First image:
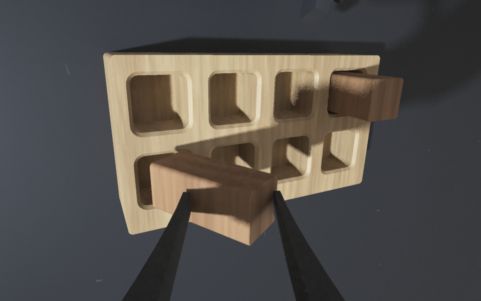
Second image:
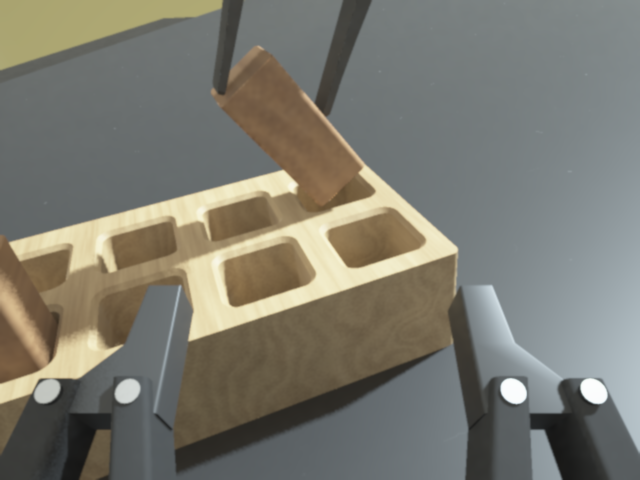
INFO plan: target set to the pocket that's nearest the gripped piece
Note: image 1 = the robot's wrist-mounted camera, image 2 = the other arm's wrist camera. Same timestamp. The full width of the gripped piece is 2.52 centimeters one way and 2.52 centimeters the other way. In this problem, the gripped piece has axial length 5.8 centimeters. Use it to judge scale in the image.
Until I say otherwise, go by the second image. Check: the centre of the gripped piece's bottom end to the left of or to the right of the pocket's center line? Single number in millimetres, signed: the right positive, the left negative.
+2

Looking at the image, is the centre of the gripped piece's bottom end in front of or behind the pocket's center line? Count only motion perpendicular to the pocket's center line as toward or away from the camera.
in front

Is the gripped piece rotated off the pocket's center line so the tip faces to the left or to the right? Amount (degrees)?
right, 30°

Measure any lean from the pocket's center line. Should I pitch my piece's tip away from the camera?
No.

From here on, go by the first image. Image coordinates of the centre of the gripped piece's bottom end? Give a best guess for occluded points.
[168, 178]

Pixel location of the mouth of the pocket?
[166, 179]

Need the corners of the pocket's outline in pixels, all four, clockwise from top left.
[136, 158], [190, 151], [192, 198], [141, 208]

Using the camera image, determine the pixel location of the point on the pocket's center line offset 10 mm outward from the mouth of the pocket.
[170, 186]

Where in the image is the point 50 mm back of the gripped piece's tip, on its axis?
[249, 204]

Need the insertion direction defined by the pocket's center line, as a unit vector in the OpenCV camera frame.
[-0.44, -0.29, 0.85]

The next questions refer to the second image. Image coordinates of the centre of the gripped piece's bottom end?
[332, 176]

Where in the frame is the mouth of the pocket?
[330, 188]

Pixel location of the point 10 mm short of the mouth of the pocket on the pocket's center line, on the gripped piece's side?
[328, 168]

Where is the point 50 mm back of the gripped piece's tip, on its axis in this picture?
[253, 90]

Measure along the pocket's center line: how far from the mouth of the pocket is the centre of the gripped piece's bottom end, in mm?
8 mm

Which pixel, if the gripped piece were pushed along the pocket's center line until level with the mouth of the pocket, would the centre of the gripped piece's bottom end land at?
[334, 192]

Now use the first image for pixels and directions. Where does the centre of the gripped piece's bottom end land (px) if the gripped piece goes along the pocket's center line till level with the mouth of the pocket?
[165, 172]
